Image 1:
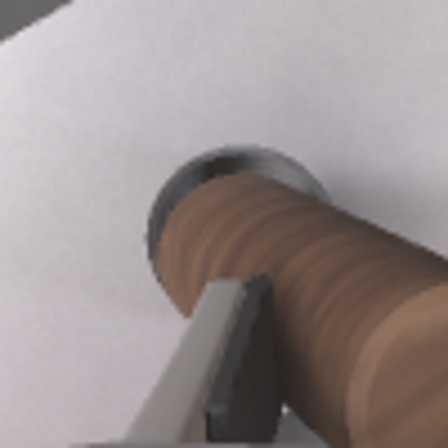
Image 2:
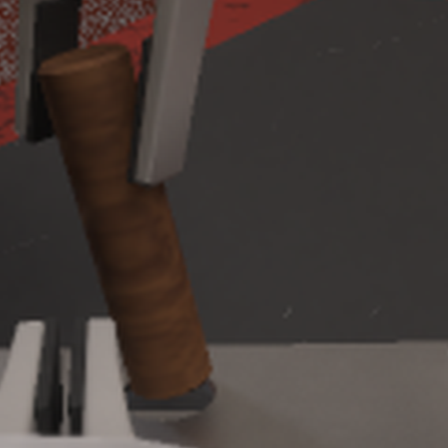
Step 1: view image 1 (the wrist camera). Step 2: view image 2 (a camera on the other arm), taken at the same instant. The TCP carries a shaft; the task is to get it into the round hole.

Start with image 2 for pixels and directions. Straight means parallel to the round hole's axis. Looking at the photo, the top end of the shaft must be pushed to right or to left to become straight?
right

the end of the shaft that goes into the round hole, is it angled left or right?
right

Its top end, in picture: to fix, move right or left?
right

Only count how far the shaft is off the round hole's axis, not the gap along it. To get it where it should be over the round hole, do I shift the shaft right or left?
left

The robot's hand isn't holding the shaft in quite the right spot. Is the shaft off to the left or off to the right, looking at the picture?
It's off to the right.

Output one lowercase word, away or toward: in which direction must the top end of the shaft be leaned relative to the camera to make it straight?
toward

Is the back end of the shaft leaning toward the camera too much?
No

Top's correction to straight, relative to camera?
7° toward the camera.
